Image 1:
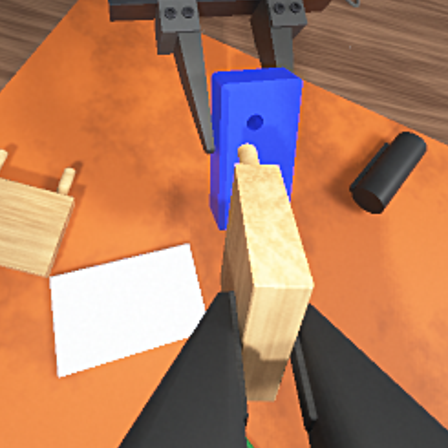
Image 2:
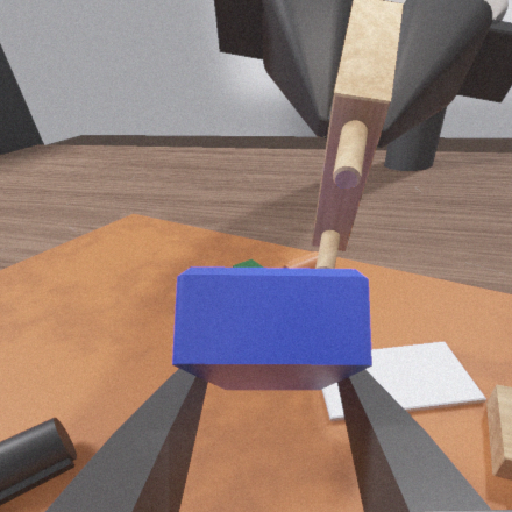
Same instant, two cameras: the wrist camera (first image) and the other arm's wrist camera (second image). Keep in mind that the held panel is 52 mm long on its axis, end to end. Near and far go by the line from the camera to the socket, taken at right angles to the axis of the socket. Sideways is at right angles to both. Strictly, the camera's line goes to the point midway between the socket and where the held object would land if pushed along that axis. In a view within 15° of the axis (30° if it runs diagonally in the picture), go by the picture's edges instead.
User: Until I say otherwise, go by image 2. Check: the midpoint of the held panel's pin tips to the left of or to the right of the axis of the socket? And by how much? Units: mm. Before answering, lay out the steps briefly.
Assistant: Leading end at [333, 235], socket at [285, 317]
Gap along the axis ≈ 21.8 mm
Pushed straight in, it lands at [335, 314]
Its miss has a component of 49.7 px to the right
Scale that way ≈ 3.85 px/mm
Offset = 49.7 / 3.85 = 12.9 mm
So: 12.9 mm right
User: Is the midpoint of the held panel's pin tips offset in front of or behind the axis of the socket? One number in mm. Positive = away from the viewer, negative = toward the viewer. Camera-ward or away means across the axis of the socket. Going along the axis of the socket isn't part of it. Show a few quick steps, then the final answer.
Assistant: Image 2: leading end at [333, 235], socket at [285, 317]
Image 1: leading end at [240, 191], socket at [252, 163]
Let g be the gap along the axis, d the offset away from image 2's camera, and s the offset to the right in image 2
s ≈ 12.9 mm
In image 2 it looks 21.8 mm out along the axis: 0.96 g - 0.26 d + 0.02 s = 21.8
In image 1 it looks 5.6 mm out along the axis: 0.6 g + 0.63 d - 0.49 s = 5.6
Solving: g = 21.9 mm, d = -1.9 mm
So: -1.9
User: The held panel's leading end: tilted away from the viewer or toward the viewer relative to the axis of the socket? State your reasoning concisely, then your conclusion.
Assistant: Leading end at [333, 235]
50 mm back along its center line: [355, 108]
If it were straight, that would be at [329, 76]
The difference has a component of 29.1 px away from the viewer
At about 2.95 px/mm, that's 29.1 / 2.95 = 9.9 mm
Its back end leans asin(9.9 / 50) = 11° that way, so its leading end points toward the viewer
So: toward
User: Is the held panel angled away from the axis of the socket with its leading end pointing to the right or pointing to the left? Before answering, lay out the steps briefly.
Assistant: Leading end at [333, 235]
50 mm back along its center line: [355, 108]
If it were straight, that would be at [329, 76]
The difference has a component of 28.9 px to the right
At about 3.33 px/mm, that's 28.9 / 3.33 = 8.7 mm
Its back end leans asin(8.7 / 50) = 10° that way, so its leading end points to the left
So: left
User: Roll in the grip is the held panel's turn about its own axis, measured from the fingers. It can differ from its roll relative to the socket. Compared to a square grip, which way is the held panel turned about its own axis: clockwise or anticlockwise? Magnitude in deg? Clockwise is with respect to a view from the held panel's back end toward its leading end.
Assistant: 2 degrees clockwise
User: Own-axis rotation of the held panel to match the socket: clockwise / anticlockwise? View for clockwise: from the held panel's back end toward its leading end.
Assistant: anticlockwise
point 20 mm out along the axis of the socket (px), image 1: [271, 191]
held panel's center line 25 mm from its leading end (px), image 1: [250, 253]
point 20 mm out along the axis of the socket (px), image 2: [285, 246]
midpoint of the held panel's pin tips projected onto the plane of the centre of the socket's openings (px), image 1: [222, 159]
